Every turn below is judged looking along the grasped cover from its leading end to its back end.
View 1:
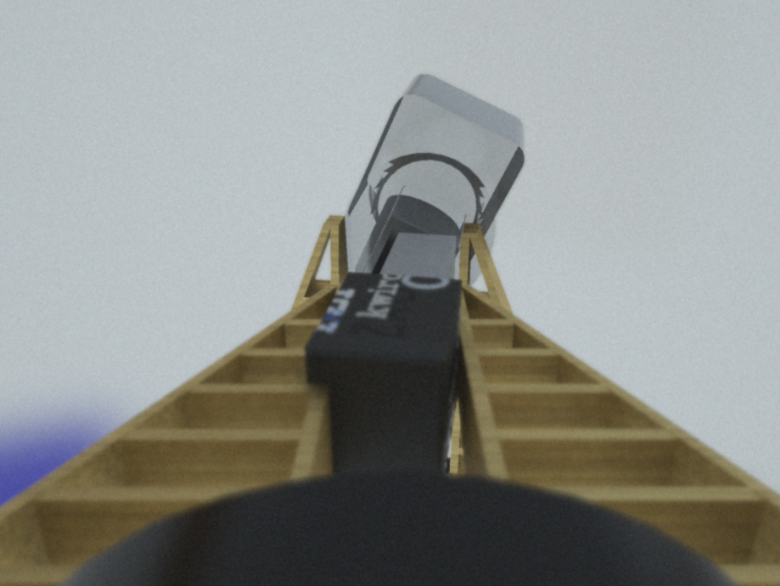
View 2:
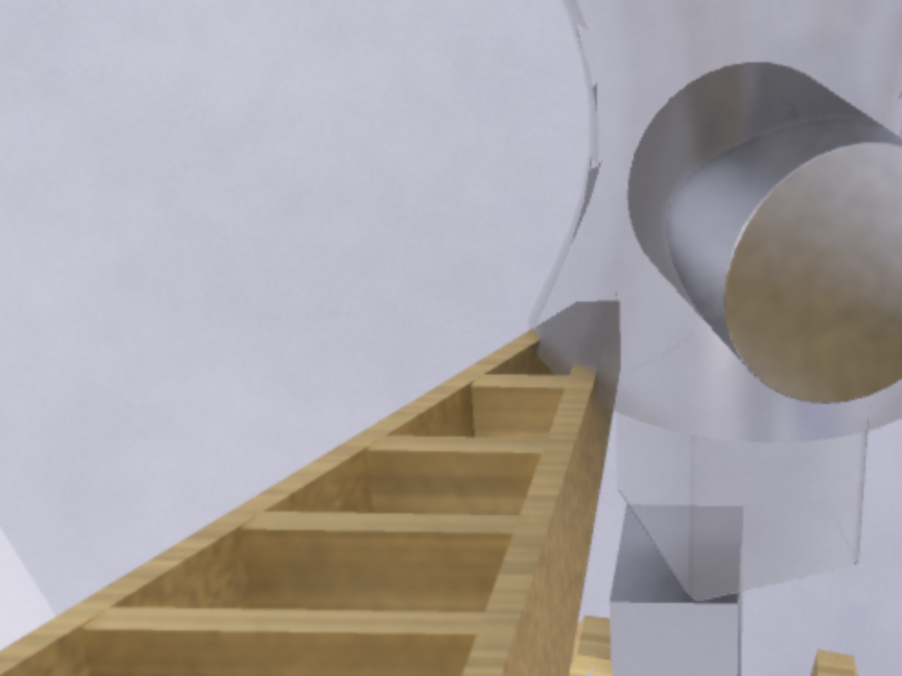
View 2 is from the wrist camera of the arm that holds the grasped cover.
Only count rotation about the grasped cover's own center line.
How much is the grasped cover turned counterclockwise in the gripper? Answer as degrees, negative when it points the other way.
-24
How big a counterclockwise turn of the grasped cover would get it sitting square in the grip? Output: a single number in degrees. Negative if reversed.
+24
